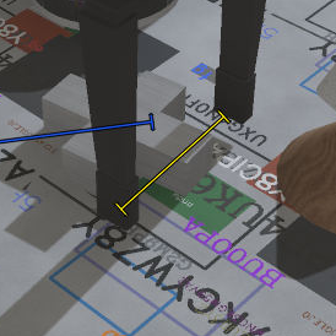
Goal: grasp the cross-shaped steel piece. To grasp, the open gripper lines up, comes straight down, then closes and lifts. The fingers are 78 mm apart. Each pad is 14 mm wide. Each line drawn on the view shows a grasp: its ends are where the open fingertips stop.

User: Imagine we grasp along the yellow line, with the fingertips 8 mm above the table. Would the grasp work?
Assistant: Yes.
